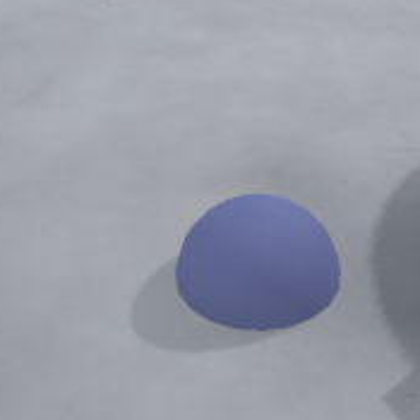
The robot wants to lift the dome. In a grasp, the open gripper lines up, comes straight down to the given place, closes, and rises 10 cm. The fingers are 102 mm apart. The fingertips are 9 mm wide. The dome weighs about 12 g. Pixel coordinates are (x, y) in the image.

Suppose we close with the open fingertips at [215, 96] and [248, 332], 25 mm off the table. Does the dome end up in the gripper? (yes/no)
no
